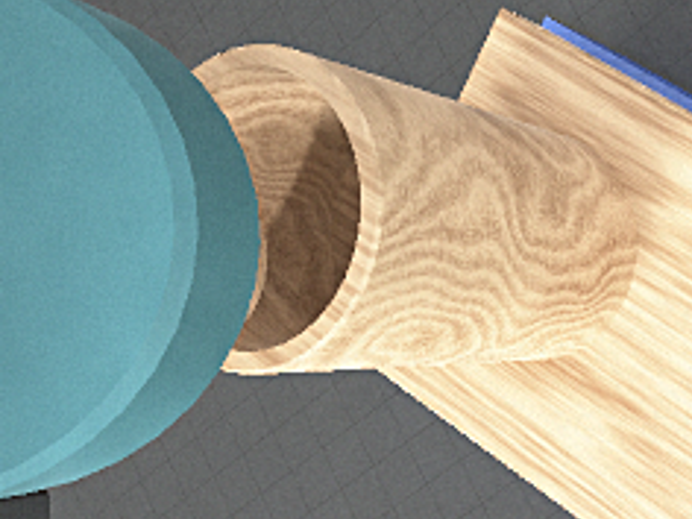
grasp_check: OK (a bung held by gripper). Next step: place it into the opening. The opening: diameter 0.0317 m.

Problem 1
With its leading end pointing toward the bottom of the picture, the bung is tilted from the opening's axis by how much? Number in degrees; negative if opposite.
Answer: +2.9
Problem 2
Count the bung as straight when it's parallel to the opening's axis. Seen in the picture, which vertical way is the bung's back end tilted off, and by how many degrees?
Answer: Up, 2.9°
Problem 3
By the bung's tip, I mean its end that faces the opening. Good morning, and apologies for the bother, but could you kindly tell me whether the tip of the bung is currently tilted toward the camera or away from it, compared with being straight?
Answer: Away
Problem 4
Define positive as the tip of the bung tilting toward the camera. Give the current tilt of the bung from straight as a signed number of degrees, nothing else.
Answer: -20.4
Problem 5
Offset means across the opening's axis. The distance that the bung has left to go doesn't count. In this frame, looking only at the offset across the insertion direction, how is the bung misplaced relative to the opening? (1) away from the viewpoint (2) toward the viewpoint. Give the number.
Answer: 1
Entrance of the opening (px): [246, 208]
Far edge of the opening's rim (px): [142, 199]
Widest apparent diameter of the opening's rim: 287 px
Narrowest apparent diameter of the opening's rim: 217 px
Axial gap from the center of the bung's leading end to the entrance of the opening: 8 mm
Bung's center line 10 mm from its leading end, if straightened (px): [14, 249]
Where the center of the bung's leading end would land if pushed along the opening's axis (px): [219, 263]
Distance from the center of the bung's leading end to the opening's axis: 7 mm
